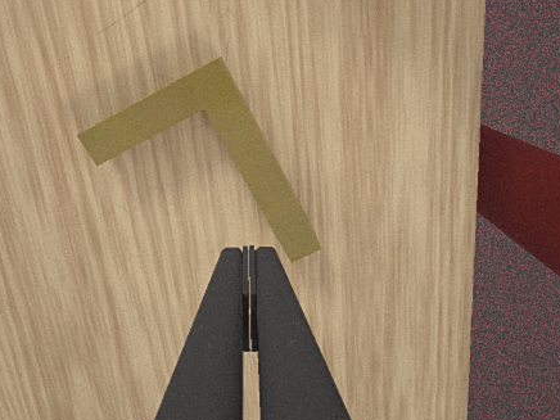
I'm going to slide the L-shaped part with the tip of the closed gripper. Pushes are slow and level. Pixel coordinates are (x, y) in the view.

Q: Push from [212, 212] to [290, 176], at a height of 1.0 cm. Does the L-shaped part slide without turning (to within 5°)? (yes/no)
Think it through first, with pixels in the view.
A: In the view, it goes mostly right.
The center of mass is at [218, 147].
The push's line passes below the center of mass.
Pushing right, below the center of mass, turns it counterclockwise.
Answer: no
